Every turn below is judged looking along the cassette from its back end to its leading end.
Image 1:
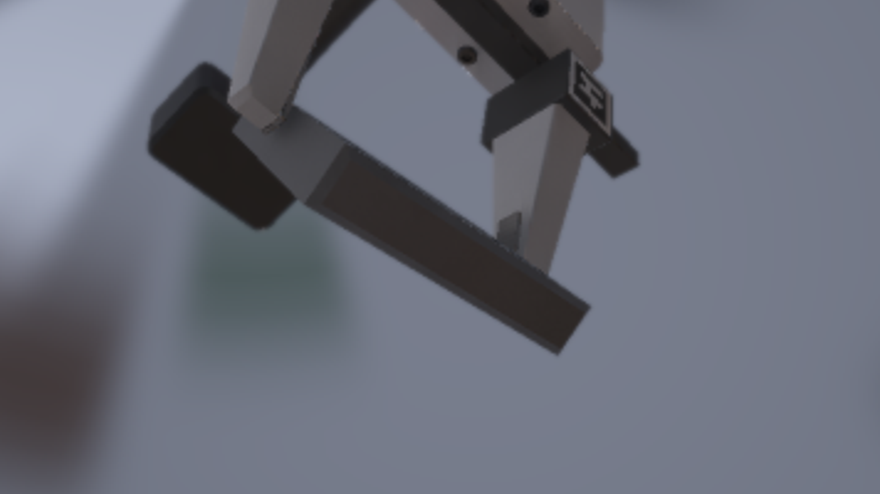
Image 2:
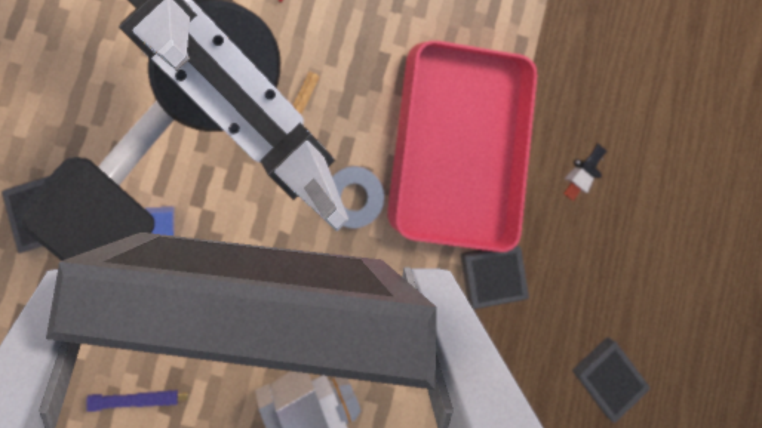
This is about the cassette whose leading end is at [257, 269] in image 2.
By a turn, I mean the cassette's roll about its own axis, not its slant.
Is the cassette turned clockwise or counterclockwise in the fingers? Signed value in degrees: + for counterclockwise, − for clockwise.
-6

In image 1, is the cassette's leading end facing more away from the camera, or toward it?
toward

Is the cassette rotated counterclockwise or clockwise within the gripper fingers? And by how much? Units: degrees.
clockwise, 6°
